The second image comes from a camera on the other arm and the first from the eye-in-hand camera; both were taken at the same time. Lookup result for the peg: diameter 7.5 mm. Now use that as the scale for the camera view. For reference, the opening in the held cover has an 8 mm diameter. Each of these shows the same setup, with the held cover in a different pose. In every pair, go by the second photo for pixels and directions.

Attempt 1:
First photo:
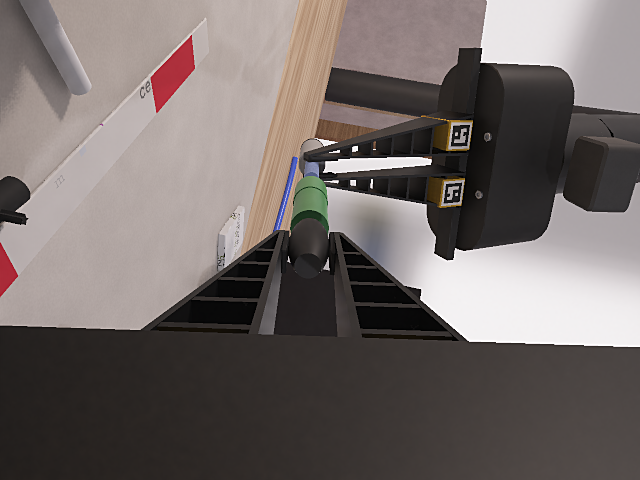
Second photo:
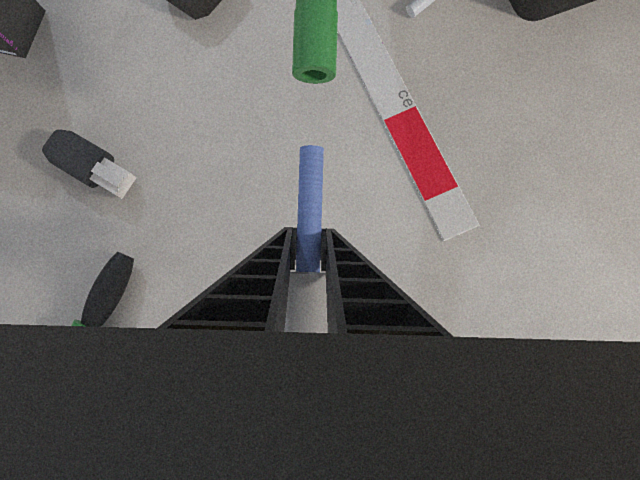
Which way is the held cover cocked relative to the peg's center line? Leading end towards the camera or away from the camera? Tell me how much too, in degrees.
0.0°

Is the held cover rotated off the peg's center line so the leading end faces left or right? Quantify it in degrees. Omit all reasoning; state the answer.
0.0°

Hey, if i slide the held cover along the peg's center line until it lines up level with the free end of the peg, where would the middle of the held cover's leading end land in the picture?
(311, 148)

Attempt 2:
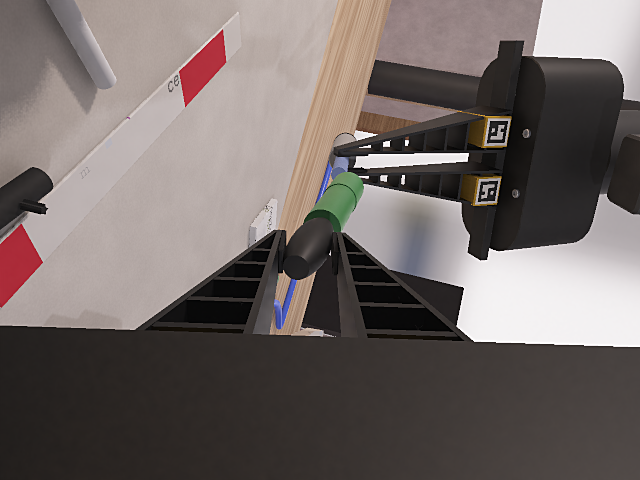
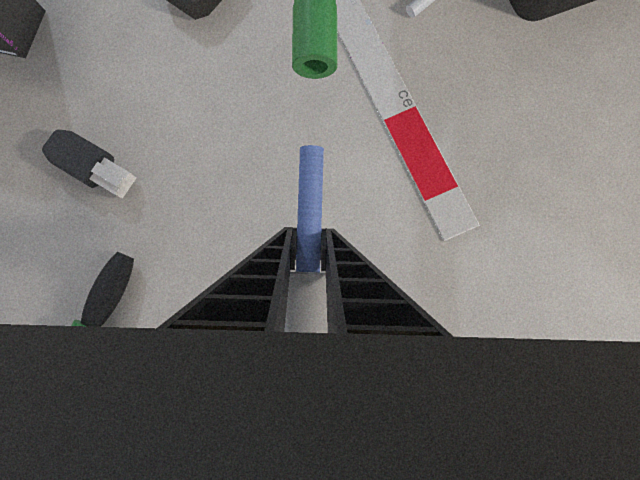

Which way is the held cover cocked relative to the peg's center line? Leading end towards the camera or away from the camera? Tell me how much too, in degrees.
towards, 7.8°

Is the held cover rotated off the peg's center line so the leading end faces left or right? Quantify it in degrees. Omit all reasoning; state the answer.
right, 1.5°

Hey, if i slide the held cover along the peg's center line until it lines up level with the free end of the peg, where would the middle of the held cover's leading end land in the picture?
(312, 143)

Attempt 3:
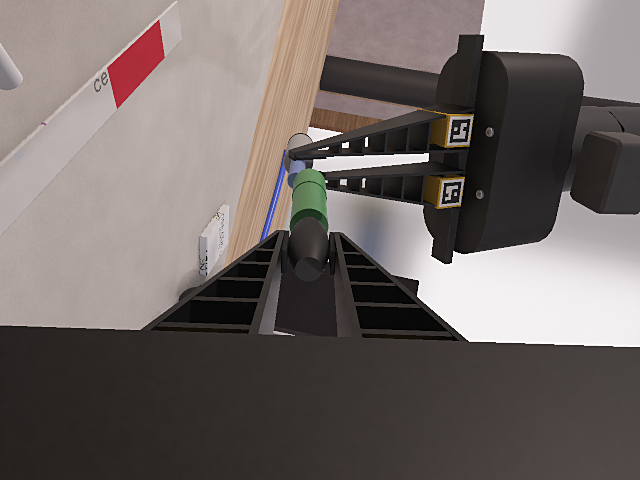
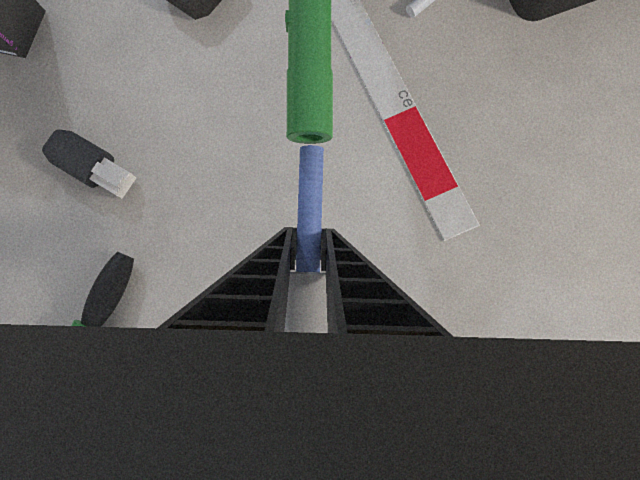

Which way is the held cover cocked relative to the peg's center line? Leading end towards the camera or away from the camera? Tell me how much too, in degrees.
away, 0.4°

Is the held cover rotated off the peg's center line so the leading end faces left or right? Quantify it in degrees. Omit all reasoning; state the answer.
right, 1.7°

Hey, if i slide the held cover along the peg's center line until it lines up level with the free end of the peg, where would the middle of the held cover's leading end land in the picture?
(309, 143)

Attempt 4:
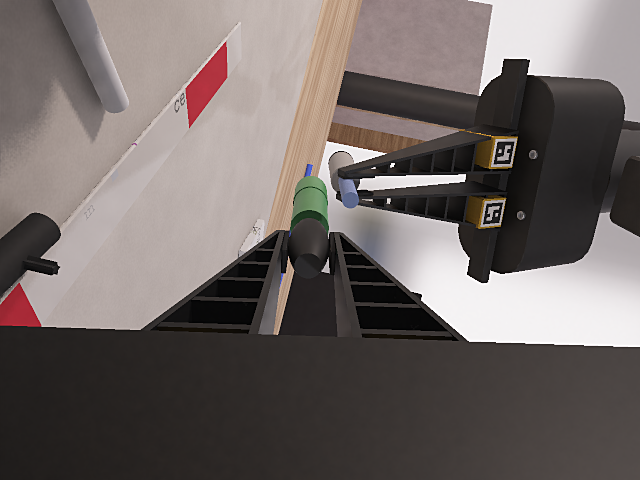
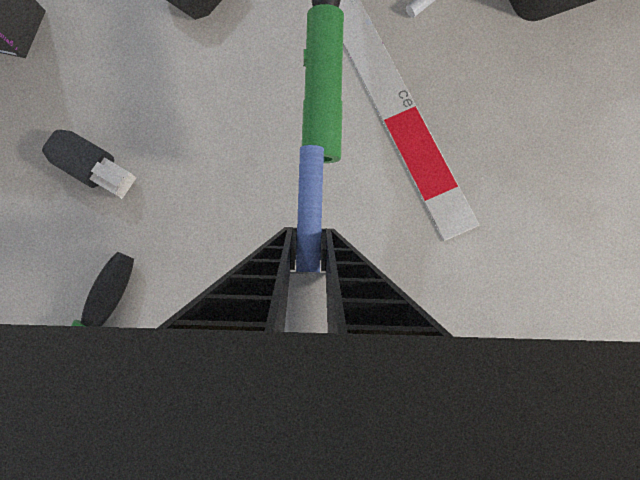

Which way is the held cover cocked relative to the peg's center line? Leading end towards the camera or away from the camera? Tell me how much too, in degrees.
0.0°

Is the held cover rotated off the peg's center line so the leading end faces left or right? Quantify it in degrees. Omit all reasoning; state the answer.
0.0°

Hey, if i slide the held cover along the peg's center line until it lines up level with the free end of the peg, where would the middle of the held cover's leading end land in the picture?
(321, 162)

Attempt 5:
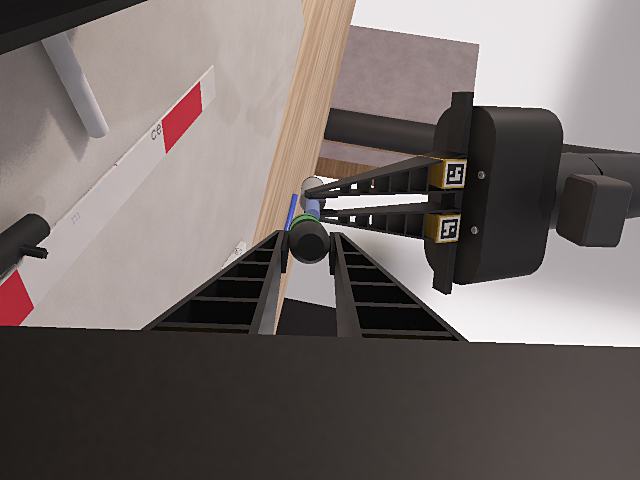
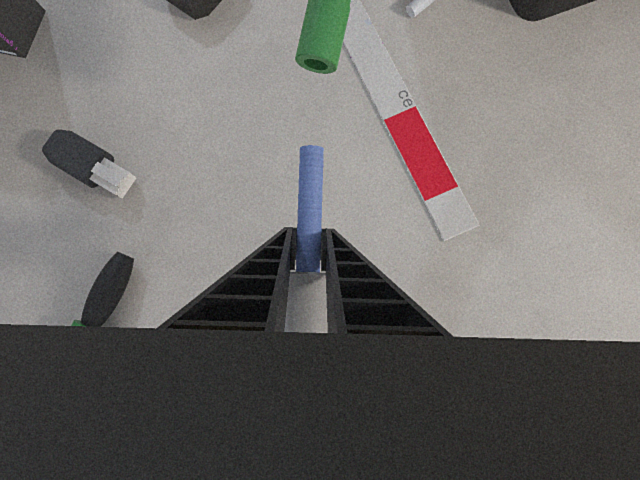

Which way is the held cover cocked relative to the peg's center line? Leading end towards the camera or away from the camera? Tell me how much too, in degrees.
away, 1.8°

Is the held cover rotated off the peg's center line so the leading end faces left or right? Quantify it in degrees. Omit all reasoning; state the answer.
left, 10.7°

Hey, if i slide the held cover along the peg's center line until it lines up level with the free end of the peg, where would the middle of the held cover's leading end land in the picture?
(313, 151)
